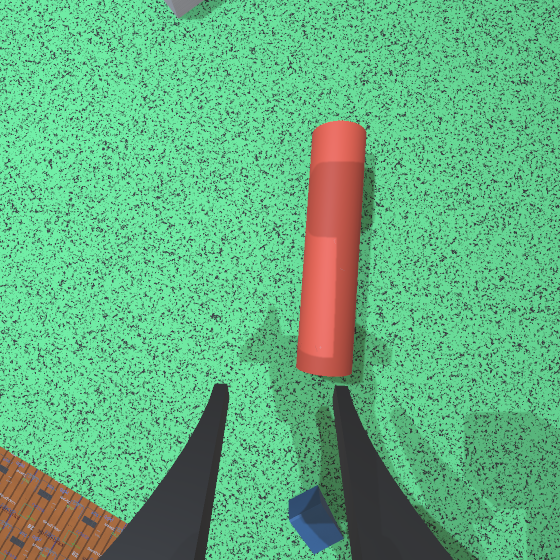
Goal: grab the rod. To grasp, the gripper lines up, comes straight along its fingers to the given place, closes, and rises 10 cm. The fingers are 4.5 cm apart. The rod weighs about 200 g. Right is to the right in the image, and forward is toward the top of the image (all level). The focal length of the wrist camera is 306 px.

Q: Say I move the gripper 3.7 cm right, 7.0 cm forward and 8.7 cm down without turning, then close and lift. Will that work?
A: Yes
